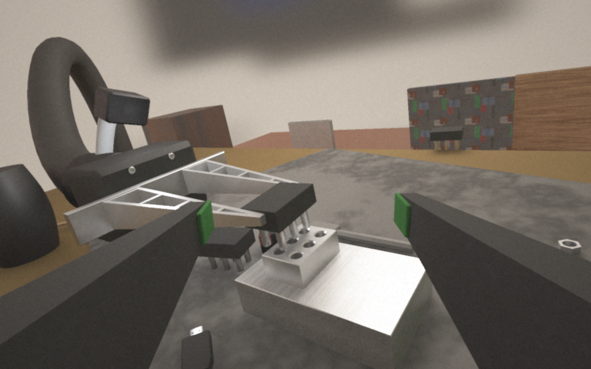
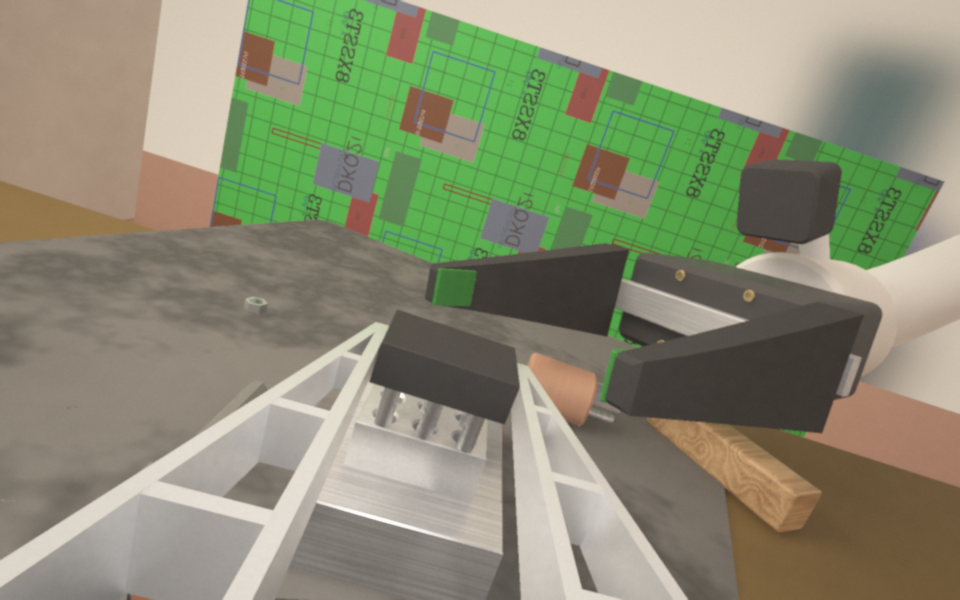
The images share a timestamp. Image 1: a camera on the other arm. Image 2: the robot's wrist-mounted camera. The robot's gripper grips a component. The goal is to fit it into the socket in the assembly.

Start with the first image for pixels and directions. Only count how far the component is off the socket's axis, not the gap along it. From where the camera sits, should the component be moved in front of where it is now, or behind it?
in front
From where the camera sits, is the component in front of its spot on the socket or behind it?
behind
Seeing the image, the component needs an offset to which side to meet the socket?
The right
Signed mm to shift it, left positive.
-6.6 mm
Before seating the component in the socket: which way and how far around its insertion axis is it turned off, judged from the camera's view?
counterclockwise 2°
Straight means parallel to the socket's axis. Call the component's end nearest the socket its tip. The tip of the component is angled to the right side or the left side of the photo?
It is angled to the right side.
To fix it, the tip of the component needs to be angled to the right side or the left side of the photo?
It needs to be angled to the left side.
